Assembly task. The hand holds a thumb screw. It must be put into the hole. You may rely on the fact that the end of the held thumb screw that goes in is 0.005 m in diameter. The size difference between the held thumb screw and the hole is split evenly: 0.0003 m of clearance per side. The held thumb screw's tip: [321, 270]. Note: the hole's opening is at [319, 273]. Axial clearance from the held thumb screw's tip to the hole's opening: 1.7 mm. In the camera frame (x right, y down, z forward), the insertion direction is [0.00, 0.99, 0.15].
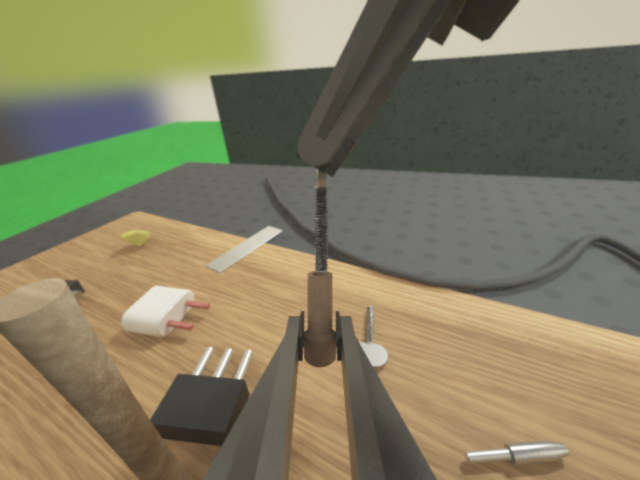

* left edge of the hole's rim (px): [312, 273]
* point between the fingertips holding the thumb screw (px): [316, 167]
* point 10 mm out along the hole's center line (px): [319, 247]
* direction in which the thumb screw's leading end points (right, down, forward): [0.00, 0.98, 0.18]
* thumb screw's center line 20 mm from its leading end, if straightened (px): [321, 216]
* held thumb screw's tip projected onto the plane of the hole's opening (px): [321, 275]

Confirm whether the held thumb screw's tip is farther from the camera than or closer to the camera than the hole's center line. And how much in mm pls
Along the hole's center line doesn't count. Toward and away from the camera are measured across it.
1.6 mm closer

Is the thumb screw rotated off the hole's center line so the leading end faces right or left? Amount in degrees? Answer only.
0°

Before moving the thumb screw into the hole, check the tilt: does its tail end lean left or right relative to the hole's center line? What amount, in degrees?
0°
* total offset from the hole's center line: 1.7 mm
